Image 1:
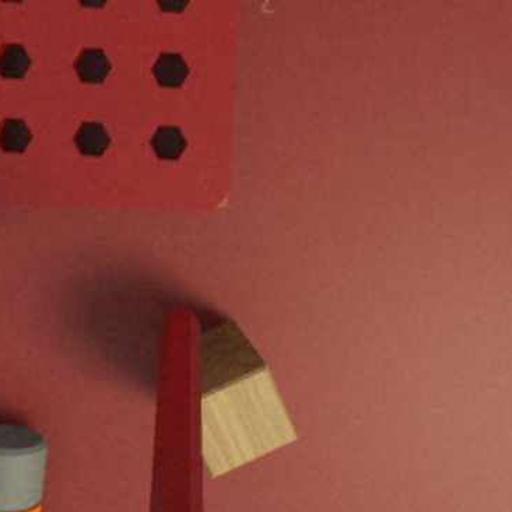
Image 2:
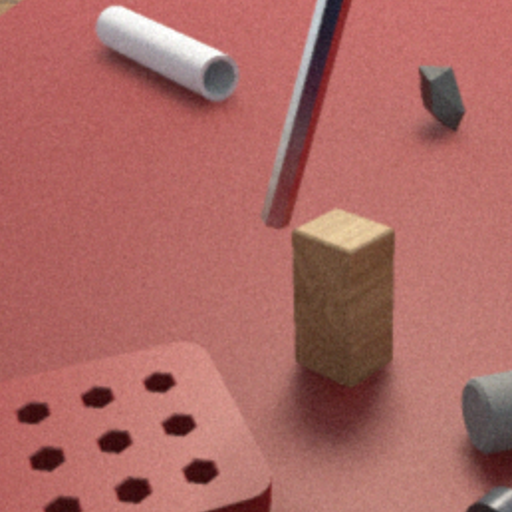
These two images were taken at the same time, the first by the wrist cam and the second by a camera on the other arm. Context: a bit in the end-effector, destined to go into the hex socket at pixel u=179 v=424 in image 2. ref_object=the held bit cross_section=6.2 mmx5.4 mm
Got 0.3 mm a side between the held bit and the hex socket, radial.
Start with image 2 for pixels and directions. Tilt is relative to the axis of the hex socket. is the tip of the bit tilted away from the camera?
no

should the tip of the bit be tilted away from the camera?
yes

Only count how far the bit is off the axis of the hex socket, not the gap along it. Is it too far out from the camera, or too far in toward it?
Too far out from the camera, 24 mm.

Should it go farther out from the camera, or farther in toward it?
Farther in toward the camera, 24 mm.

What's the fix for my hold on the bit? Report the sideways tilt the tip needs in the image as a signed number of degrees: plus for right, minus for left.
13°
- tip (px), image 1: x=180, y=323
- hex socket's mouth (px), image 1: x=90, y=139
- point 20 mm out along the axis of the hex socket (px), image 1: x=80, y=144
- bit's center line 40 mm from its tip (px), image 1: x=177, y=473
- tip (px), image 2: x=274, y=223
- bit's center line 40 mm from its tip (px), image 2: x=323, y=39
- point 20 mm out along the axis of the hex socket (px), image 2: x=175, y=344
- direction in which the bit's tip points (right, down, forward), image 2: [-0.27, 0.87, 0.42]
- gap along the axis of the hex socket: 3.2 cm
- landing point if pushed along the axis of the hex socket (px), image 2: x=273, y=346
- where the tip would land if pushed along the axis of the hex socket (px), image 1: x=179, y=284
